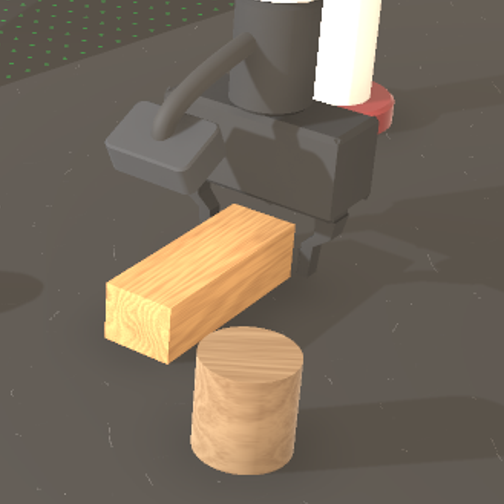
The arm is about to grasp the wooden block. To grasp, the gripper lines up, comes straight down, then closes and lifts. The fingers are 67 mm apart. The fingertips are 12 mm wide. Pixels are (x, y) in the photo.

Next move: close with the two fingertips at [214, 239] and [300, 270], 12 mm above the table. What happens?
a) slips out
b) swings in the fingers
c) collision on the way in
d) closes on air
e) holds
e
